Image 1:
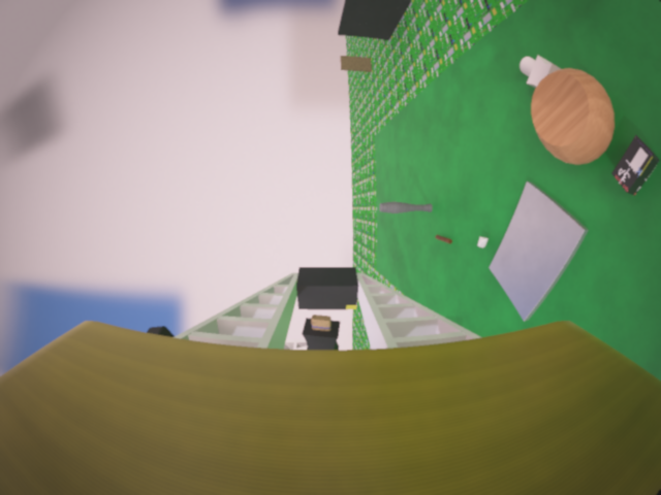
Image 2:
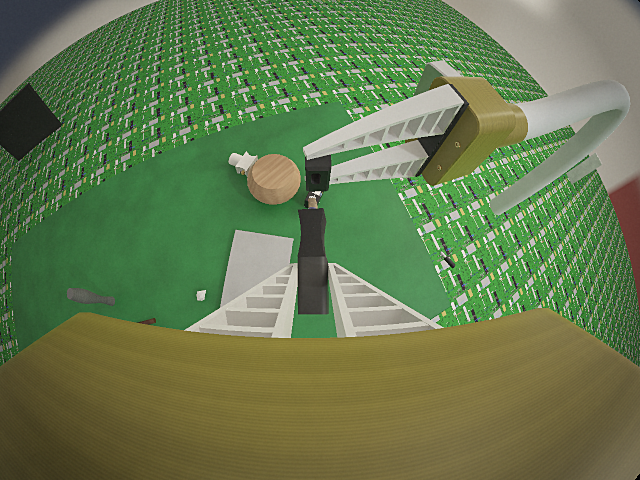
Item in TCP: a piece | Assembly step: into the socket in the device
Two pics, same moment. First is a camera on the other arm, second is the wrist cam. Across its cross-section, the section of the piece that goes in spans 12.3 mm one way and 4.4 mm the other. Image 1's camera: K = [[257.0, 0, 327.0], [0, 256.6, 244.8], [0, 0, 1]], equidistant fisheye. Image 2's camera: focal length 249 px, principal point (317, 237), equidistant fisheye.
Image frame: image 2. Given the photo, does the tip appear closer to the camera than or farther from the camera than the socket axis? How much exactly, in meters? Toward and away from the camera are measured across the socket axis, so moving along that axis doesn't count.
0.0000 m
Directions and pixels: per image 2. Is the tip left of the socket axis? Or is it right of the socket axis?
left
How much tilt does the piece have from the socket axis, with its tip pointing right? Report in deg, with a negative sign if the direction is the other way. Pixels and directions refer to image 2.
0
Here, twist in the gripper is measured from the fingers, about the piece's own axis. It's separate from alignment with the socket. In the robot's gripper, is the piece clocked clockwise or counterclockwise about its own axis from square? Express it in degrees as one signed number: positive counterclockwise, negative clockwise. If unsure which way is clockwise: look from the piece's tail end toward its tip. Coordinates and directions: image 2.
7
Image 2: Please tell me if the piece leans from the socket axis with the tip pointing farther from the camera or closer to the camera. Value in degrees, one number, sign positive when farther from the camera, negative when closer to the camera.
0
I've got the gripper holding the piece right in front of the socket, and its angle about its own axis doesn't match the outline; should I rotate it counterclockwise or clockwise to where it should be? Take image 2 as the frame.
Rotate it 7° clockwise.
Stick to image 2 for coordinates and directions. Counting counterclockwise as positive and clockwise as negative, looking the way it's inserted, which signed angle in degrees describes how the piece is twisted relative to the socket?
7°
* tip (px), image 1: (321, 317)
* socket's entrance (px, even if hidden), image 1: (320, 300)
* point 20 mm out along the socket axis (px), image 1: (321, 323)
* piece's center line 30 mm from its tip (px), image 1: (321, 346)
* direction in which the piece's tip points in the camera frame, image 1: [0.00, -0.86, -0.51]
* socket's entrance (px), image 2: (315, 179)
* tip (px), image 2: (312, 201)
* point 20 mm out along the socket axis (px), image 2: (316, 207)
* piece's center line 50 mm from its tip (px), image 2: (313, 282)
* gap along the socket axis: 0.0165 m
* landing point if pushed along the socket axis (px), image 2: (312, 179)
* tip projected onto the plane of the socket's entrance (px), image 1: (320, 298)
